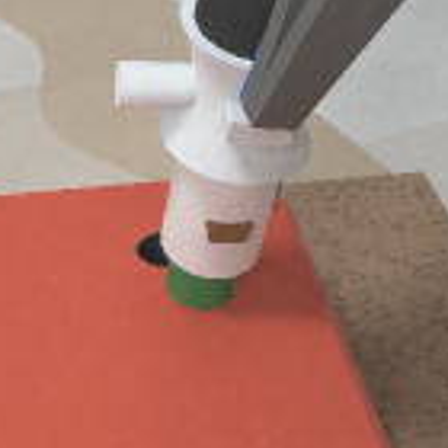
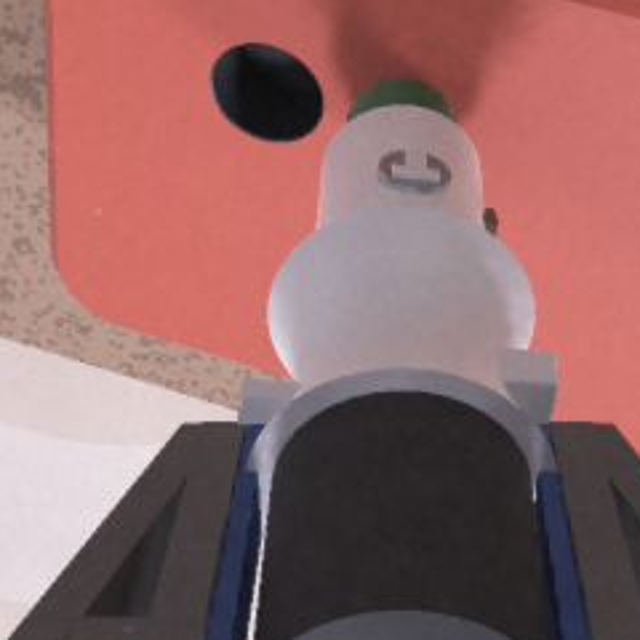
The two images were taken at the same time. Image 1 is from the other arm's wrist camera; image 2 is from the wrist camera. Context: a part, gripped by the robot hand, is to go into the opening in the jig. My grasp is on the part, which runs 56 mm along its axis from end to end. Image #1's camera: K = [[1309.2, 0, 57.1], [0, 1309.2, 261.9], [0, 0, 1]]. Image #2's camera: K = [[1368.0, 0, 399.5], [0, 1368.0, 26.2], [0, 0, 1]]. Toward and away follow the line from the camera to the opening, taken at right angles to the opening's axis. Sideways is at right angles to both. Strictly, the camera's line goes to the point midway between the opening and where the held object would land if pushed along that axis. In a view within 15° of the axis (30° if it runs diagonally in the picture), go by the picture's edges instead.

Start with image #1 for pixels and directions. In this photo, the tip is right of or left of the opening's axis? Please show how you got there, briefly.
Tip at (199, 285), opening at (174, 248)
Gap along the axis ≈ 1.4 mm
Pushed straight in, it lands at (200, 294)
Its miss has a component of 24.5 px right
Scale that way ≈ 7.39 px/mm
Offset = 24.5 / 7.39 = 3.3 mm
Answer: right
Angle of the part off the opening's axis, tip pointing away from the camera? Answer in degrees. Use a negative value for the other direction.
13
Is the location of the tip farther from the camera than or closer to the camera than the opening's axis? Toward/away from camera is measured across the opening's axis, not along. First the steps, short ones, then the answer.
Image #1: tip at (199, 285), opening at (174, 248)
Image #2: tip at (401, 124), opening at (266, 94)
Let g be the gap along the axis, d the offset away from image #1's camera, and s the offset to the right in image #1
s ≈ 3.3 mm
In image #1 it looks -5.1 mm out along the axis: 0.86 g + 0.51 d - 0.01 s = -5.1
In image #2 it looks 11.0 mm across the axis (right is positive): -0.97 d - 0.23 s = 11.0
Solving: g = 1.3 mm, d = -12.1 mm
Answer: closer
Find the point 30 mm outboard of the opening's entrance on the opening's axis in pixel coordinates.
(167, 47)
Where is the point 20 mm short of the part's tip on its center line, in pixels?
(227, 171)
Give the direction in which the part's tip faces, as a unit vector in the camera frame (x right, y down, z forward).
[-0.09, 0.70, 0.70]
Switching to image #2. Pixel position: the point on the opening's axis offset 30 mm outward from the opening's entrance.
(119, 337)
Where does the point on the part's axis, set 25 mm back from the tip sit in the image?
(401, 310)
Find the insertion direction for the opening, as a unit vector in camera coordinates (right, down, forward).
[0.26, -0.52, 0.81]
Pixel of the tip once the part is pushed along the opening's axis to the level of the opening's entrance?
(405, 114)
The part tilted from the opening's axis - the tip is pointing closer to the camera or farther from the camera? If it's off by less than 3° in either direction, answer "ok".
farther
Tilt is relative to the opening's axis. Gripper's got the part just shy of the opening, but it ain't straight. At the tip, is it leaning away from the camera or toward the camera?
Away
